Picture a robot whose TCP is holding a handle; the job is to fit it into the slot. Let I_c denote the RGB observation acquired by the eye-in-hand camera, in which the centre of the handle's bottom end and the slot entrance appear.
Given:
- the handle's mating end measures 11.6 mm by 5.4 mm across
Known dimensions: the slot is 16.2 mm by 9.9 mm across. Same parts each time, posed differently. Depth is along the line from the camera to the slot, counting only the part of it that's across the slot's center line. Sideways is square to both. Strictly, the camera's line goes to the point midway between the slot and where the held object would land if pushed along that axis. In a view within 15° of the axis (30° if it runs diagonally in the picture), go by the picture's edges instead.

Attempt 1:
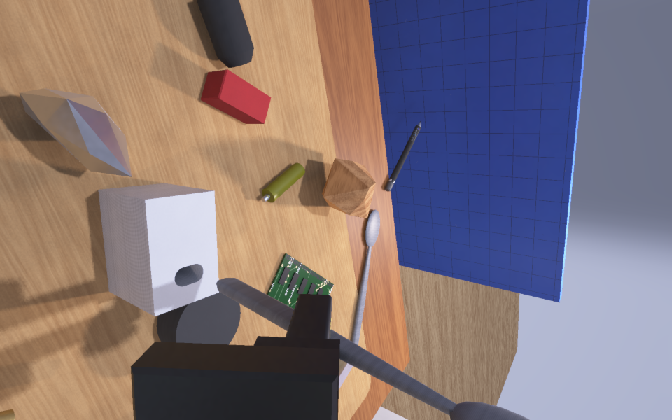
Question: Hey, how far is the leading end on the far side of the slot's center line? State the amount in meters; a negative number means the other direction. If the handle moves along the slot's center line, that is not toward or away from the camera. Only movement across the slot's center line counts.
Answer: 0.004
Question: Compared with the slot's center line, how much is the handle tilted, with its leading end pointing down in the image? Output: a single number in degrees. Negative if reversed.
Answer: -6
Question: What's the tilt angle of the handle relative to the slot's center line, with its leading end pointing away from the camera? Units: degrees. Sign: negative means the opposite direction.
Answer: -4
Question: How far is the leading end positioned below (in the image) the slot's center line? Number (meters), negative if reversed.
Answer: -0.003
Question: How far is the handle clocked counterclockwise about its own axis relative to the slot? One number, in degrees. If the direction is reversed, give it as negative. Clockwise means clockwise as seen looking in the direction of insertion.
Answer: -2
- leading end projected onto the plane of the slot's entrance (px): [197, 272]

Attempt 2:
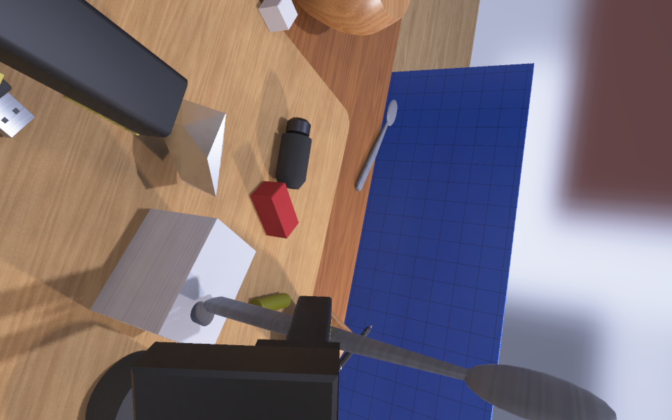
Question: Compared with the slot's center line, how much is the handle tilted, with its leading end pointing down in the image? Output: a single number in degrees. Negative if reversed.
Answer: 0
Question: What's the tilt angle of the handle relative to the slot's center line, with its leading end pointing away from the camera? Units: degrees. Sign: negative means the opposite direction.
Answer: 0
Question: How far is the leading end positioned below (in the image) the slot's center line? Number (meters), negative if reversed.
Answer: -0.006
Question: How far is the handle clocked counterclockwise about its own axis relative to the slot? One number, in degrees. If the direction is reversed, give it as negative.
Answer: 38
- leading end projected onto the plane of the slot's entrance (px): [204, 301]

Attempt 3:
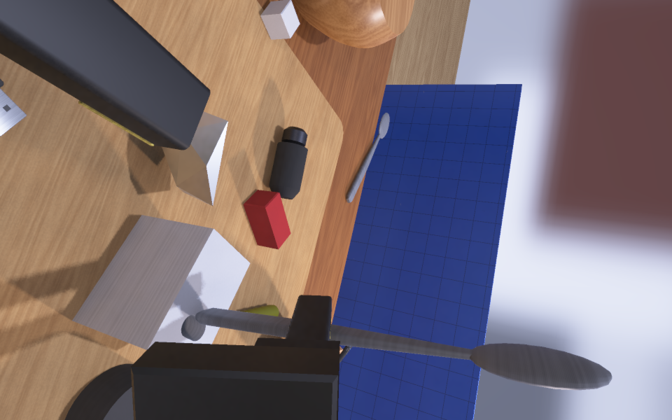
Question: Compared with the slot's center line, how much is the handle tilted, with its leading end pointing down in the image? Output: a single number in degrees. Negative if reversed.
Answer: 7
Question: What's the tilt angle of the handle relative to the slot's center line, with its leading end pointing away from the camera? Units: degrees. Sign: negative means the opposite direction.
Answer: -1
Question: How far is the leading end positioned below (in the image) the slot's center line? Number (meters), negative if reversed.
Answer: -0.006
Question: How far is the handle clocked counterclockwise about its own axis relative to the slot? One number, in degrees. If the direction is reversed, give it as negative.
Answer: 37
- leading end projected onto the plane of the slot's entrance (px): [199, 314]

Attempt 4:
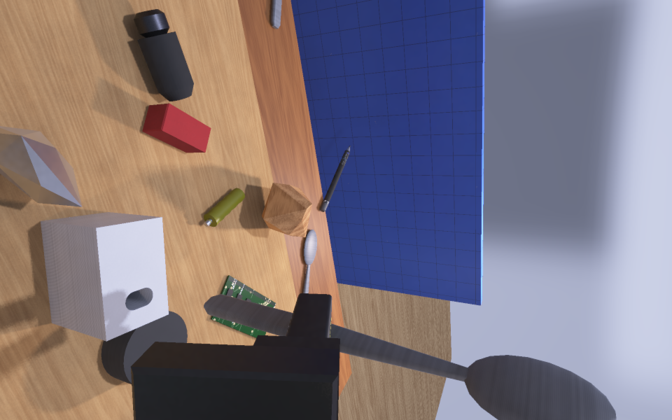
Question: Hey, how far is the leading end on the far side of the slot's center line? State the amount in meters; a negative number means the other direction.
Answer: -0.003
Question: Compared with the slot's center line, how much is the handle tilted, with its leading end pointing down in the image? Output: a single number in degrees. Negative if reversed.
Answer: -2
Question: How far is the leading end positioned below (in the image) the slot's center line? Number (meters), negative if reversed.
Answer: -0.006
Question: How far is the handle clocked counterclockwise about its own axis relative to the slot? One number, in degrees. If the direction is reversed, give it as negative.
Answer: 22
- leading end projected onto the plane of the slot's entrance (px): [139, 287]

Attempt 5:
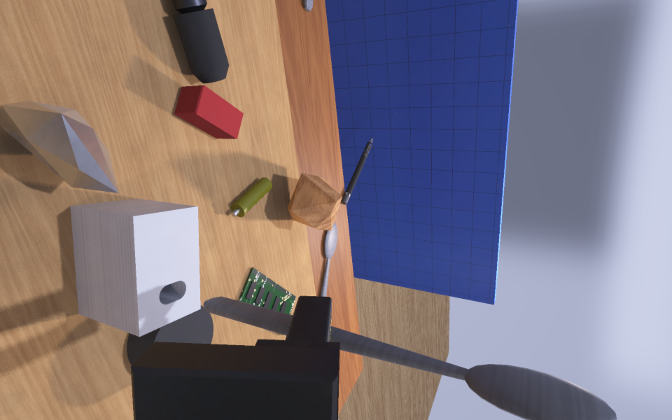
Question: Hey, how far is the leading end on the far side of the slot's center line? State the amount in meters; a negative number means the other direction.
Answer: 0.000
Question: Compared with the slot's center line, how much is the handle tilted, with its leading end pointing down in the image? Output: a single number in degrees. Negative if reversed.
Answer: 0
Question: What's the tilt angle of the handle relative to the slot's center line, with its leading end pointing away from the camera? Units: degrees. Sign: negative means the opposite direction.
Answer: 0
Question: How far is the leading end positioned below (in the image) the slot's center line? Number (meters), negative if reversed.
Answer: 0.000
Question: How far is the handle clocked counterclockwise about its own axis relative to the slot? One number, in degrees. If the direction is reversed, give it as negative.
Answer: 0
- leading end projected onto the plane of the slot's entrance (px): [173, 292]

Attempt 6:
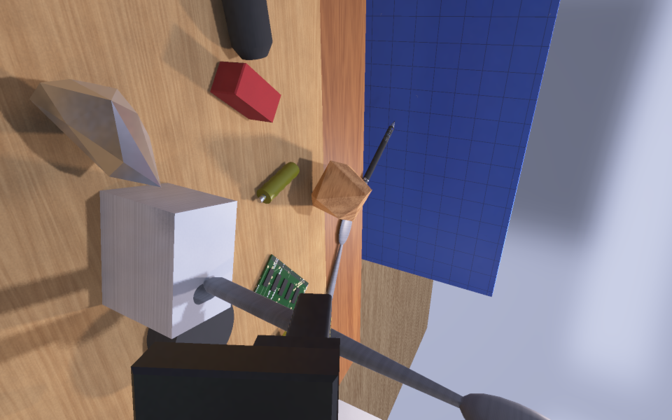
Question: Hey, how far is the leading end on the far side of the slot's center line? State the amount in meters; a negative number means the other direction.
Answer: -0.003
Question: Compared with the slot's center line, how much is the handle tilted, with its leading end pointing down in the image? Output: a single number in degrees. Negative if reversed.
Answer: -3
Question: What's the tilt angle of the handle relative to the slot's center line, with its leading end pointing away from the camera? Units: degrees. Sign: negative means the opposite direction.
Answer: -2
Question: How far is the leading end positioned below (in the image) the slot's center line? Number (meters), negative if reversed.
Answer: -0.005
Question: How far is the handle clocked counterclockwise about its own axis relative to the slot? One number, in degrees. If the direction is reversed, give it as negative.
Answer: -2
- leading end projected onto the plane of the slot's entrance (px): [207, 281]

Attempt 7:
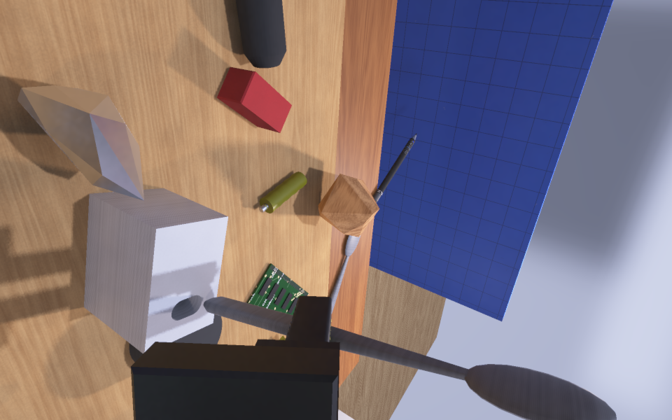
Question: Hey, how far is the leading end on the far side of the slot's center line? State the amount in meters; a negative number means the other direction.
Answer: 0.008
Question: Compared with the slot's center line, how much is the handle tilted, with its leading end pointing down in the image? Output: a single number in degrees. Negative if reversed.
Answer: 11
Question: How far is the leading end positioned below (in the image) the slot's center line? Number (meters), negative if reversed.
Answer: -0.007
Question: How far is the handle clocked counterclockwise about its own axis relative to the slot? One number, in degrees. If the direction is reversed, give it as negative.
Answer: 0
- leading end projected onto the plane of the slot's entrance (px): [205, 300]

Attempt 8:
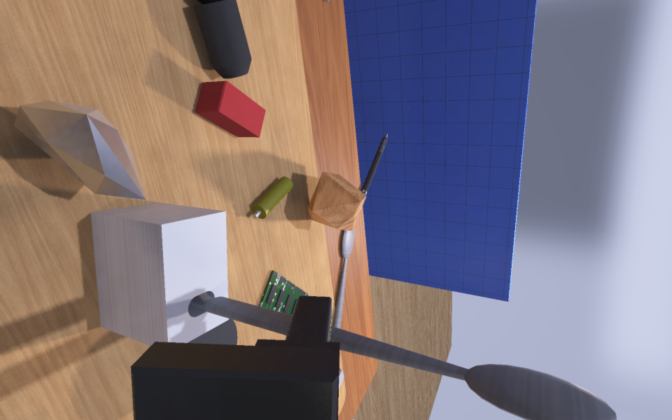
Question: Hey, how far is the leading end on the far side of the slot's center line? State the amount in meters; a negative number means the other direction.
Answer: 0.002
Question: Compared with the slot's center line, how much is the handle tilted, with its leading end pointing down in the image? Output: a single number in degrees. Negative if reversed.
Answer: 0
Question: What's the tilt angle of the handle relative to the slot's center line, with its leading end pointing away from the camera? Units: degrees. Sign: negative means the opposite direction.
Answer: 0
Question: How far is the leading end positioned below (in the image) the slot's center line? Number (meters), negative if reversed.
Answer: -0.001
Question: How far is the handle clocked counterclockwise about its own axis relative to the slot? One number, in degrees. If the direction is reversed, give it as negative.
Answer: -1
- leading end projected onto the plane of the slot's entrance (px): [206, 301]
